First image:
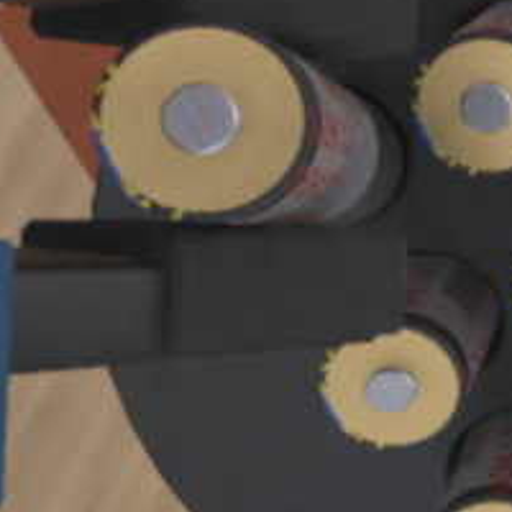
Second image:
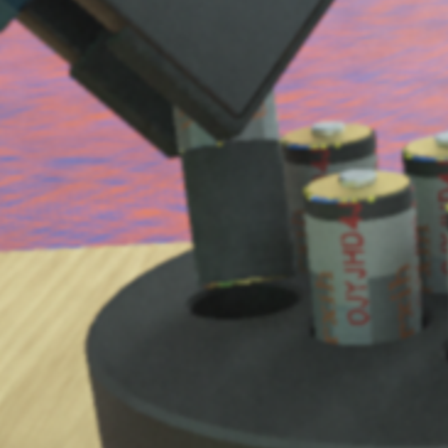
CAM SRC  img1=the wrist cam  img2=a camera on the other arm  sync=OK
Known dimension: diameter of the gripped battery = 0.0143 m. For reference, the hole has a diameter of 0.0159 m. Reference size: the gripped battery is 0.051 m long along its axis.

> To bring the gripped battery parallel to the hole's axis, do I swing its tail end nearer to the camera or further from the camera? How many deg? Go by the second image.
Nearer, 18 degrees

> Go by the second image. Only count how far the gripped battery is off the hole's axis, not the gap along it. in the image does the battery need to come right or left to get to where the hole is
left

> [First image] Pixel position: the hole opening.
(333, 153)

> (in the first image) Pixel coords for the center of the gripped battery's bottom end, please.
(333, 161)

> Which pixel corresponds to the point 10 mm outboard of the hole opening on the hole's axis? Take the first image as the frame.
(305, 176)

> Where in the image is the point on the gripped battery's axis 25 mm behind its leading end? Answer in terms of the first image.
(282, 145)

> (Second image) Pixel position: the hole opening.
(244, 299)

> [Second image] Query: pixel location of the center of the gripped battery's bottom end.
(247, 282)

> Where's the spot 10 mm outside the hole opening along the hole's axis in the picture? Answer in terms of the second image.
(236, 230)

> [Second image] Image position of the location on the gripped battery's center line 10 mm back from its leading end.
(238, 210)

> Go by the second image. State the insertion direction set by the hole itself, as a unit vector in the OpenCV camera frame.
[0.08, 0.88, 0.47]

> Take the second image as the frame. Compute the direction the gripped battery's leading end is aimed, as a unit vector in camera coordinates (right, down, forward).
[0.12, 0.98, 0.16]

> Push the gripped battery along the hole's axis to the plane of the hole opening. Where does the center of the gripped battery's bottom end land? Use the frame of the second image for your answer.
(249, 298)

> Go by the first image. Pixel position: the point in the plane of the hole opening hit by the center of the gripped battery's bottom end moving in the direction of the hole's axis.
(339, 155)
